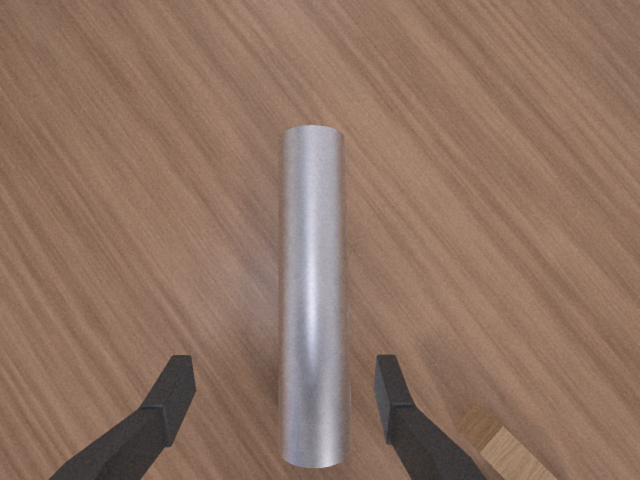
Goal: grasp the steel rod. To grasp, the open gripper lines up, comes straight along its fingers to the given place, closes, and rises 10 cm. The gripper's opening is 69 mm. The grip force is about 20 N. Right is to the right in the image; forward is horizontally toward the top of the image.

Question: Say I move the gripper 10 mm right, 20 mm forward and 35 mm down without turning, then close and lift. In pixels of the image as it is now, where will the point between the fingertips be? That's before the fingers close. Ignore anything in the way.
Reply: (312, 309)

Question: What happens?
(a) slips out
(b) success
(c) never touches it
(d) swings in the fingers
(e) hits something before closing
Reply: a
